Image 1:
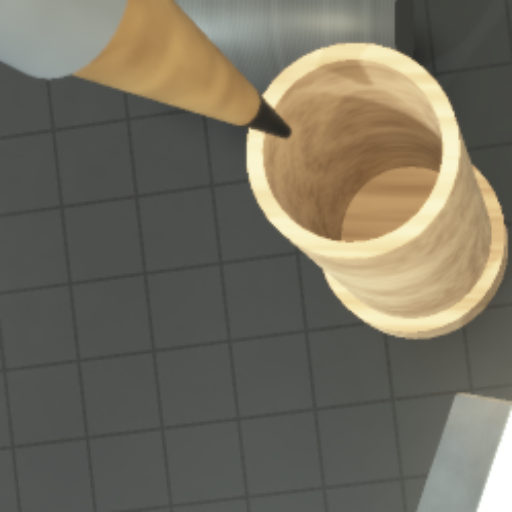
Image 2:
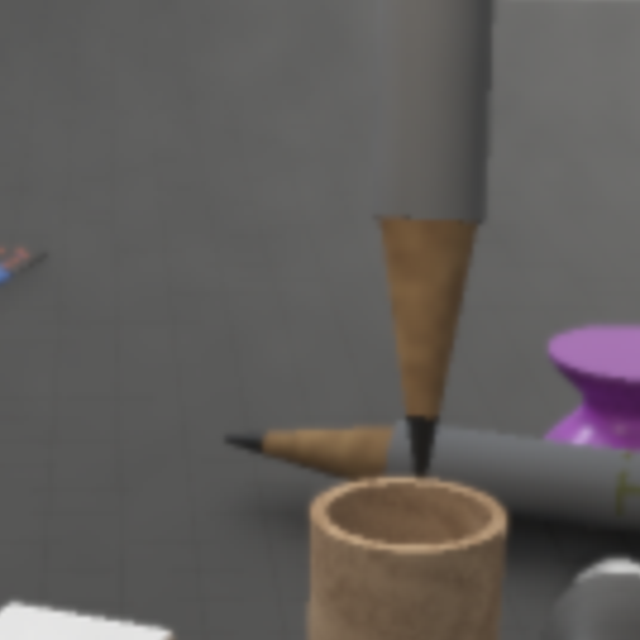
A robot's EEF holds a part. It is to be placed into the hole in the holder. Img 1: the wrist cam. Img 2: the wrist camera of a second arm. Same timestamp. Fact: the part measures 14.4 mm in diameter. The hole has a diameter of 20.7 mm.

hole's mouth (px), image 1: (352, 150)

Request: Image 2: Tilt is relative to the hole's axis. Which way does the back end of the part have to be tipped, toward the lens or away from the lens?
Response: Toward the lens

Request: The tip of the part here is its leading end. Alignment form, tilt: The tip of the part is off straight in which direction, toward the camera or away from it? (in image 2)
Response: The tip is off straight by 16° toward the camera.
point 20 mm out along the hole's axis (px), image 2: (414, 359)
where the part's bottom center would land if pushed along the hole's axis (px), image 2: (420, 492)
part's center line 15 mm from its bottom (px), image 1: (199, 77)
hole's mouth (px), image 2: (408, 513)
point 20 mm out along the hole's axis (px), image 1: (300, 73)
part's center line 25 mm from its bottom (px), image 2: (427, 280)

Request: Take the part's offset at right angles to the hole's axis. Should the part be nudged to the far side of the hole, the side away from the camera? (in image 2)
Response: No

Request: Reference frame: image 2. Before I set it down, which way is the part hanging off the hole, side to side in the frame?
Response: Right
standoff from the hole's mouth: 0.19 cm
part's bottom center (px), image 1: (285, 132)
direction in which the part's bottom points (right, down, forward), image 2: [-0.04, 0.99, 0.17]
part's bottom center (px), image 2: (420, 479)

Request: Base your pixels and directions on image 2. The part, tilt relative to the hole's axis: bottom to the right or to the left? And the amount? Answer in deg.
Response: 0 degrees
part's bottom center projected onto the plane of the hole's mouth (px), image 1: (291, 138)
